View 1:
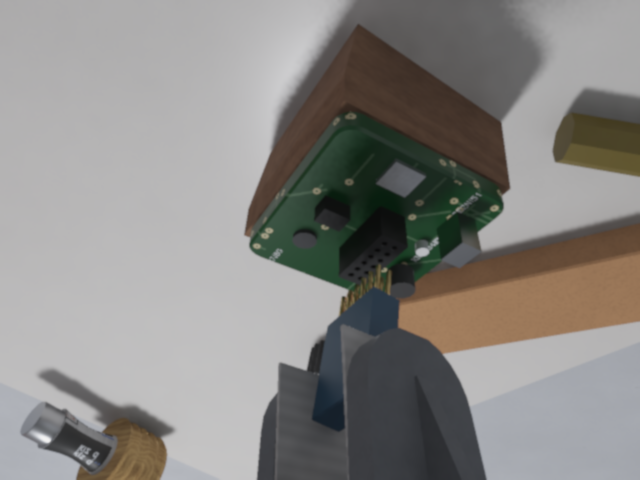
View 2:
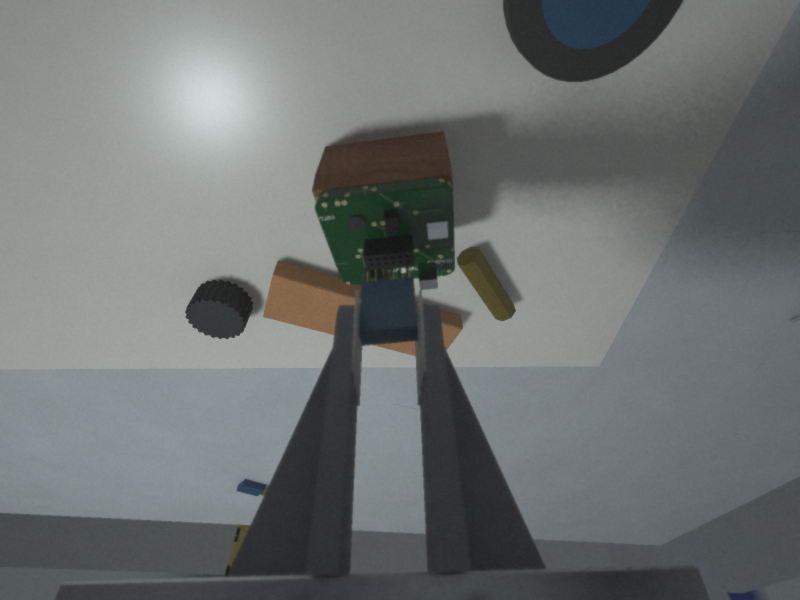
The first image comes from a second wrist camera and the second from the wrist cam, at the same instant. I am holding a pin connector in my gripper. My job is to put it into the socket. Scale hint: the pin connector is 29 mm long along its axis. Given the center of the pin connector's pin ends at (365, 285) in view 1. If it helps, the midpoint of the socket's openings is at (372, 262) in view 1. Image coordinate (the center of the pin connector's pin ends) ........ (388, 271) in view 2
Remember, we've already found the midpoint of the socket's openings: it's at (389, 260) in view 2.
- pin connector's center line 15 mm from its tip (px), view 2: (388, 302)
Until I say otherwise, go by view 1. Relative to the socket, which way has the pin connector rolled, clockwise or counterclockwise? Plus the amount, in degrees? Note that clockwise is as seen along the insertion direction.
0.9° clockwise
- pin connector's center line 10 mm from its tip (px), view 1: (361, 323)
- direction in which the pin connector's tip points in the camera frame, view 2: [-0.03, -0.68, 0.73]
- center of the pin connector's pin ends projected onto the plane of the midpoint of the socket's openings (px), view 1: (364, 258)
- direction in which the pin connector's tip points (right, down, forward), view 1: [0.15, -0.68, 0.71]
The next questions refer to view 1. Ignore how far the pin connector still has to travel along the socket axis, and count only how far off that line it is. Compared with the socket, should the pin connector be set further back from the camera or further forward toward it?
Further back
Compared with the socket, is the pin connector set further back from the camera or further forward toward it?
Further forward
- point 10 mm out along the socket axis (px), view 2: (389, 282)
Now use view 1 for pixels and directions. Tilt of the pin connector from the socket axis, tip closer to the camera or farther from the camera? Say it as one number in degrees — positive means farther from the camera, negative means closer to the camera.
+6.1
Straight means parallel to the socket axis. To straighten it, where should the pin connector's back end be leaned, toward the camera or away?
It should be leaned away from the camera.
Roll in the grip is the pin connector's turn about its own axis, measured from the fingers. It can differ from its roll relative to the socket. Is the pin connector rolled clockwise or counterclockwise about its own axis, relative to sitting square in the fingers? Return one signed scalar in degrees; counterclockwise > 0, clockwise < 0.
+7.7
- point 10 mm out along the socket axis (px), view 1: (373, 300)
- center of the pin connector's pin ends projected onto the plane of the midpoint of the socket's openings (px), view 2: (388, 256)
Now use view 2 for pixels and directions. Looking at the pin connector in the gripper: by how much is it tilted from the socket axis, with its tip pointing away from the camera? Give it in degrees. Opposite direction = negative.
+8.8
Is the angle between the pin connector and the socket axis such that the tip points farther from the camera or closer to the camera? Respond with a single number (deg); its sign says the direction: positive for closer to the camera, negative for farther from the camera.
-8.8
